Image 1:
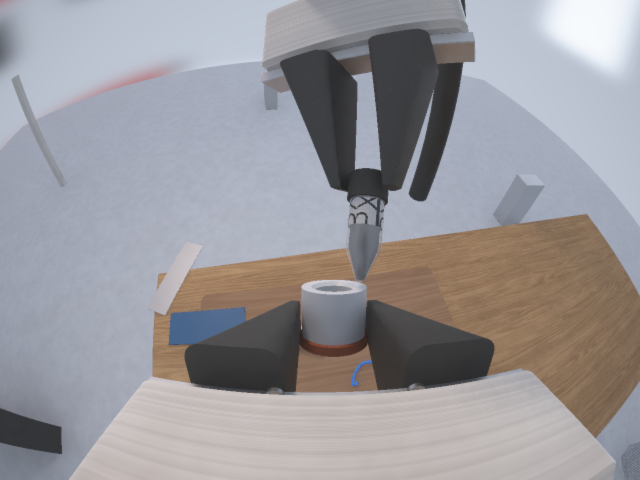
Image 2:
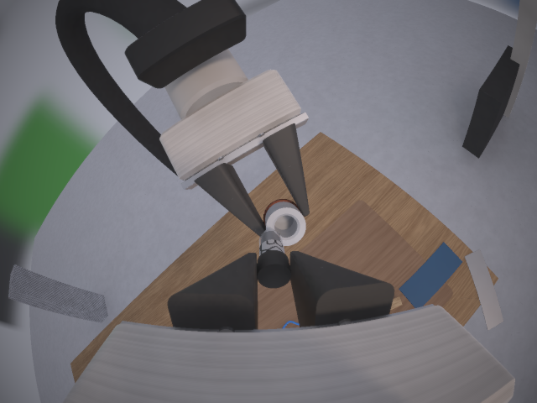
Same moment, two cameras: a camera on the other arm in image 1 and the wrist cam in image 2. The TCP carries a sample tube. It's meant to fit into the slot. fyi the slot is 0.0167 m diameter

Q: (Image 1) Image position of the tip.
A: [359, 281]
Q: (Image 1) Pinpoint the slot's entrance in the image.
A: [334, 286]
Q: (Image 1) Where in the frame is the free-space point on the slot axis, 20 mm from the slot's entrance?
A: [334, 241]
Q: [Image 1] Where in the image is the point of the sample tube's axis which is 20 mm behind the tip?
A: [364, 235]
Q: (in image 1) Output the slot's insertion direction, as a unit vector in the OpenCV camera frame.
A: [0.00, 1.00, 0.09]
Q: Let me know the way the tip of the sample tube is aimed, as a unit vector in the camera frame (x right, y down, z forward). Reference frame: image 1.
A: [-0.12, 0.98, -0.14]
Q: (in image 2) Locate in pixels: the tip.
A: [269, 229]
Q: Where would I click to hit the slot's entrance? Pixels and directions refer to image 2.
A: [286, 227]
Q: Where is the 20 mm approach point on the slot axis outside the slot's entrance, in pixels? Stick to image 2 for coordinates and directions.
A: [289, 236]
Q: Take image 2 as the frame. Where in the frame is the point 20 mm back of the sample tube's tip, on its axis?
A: [271, 246]
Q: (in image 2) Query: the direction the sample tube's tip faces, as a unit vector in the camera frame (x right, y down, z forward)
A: [-0.05, -0.47, 0.88]
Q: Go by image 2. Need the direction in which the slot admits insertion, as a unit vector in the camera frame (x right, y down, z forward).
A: [-0.04, -0.22, 0.98]
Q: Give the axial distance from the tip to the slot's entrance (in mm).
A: 3 mm
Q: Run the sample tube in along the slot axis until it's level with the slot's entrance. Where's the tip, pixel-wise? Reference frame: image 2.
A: [269, 228]
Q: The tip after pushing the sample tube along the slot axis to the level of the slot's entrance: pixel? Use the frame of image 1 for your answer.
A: [359, 288]
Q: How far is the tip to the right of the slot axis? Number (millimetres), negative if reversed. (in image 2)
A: -12
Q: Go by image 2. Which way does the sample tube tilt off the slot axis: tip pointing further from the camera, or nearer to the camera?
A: nearer
